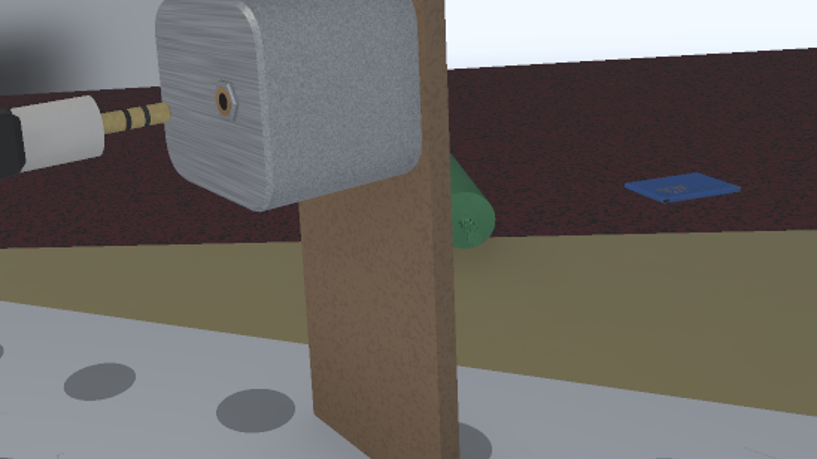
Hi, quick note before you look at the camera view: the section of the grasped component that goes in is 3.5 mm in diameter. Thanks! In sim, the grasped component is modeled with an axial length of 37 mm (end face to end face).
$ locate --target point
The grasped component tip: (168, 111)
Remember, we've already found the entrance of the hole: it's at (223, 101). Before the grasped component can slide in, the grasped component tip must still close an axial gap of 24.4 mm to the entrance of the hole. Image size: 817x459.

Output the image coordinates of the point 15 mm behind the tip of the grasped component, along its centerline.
(87, 127)
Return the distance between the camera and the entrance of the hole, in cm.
17.9 cm
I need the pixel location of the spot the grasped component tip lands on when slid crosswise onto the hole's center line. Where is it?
(118, 121)
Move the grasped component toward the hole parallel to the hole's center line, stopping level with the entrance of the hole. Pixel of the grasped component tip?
(284, 89)
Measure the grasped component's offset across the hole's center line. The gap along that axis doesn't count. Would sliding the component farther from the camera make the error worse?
No
